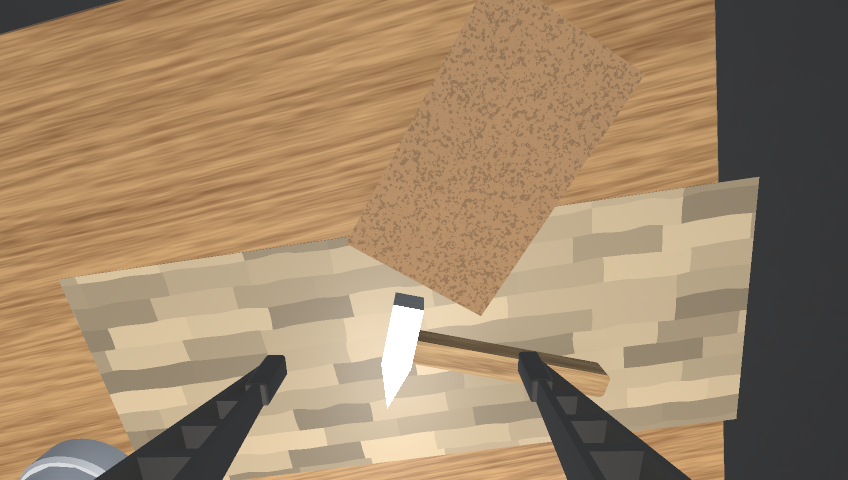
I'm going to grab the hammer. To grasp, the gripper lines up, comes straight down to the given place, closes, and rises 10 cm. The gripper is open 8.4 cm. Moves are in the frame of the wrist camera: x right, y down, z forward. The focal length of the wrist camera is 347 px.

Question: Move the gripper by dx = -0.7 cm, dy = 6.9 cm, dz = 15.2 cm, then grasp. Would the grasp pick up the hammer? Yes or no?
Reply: Yes
